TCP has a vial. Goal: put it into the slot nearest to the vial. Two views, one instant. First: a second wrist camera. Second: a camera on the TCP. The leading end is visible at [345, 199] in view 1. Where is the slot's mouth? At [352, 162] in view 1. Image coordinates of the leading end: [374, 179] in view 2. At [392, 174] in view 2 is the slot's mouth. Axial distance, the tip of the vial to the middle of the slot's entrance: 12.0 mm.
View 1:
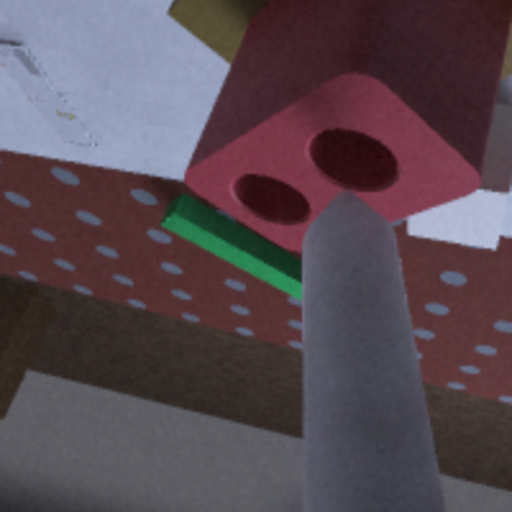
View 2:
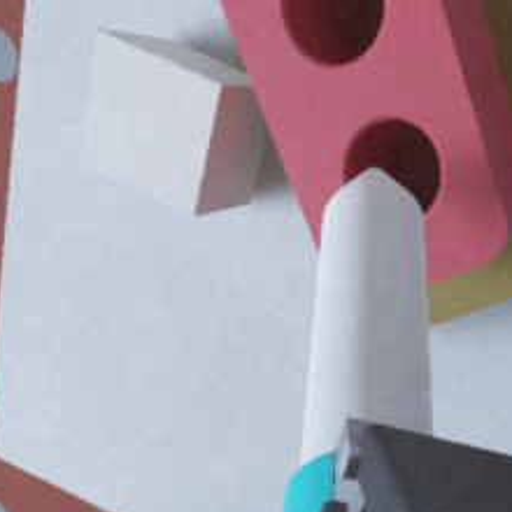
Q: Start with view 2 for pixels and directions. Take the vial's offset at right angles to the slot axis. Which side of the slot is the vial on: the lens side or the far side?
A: the far side
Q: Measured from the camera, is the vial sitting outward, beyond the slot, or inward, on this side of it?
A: Outward
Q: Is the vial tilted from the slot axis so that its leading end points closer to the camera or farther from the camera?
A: farther
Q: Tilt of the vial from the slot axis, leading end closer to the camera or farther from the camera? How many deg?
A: farther, 9°
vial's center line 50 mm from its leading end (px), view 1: [356, 322]
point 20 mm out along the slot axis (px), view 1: [334, 220]
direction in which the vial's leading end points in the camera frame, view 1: [-0.09, -0.67, 0.74]
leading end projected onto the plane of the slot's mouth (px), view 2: [387, 176]
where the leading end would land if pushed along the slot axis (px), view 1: [355, 165]
